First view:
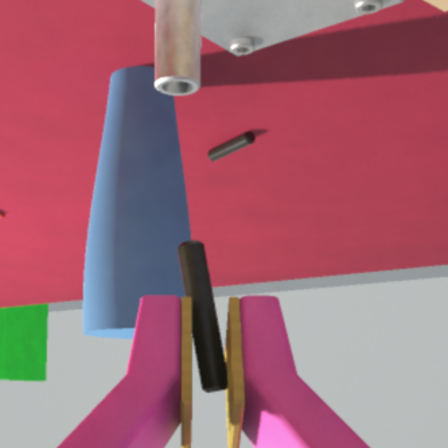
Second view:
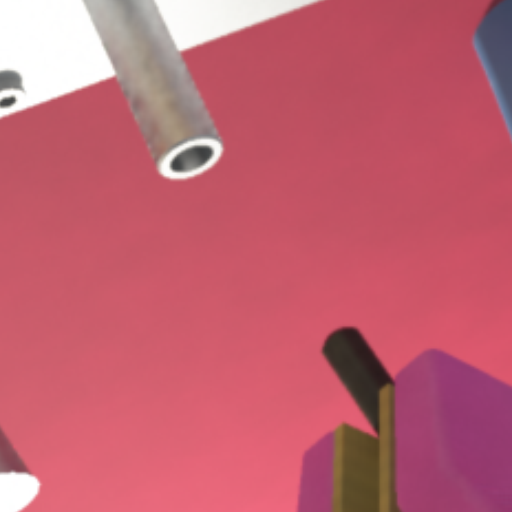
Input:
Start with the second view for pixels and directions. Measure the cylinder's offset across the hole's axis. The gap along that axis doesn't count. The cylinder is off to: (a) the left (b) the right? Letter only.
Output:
b

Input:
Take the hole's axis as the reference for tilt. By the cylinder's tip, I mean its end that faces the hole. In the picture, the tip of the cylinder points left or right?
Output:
left

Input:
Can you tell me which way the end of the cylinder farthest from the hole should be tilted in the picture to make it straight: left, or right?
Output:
Left

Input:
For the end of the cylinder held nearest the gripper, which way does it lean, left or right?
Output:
right

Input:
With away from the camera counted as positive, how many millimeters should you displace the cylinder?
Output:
-4 mm

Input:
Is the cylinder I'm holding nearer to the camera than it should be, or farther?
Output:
It's farther than it should be.

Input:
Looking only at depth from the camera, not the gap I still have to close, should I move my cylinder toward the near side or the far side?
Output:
Toward the near side.

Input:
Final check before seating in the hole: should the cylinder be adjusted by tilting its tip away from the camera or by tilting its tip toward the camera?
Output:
It should be adjusted by tilting its tip 6.8° toward the camera.

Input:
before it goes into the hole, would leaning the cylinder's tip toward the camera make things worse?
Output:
no

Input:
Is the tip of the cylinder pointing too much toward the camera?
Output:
No
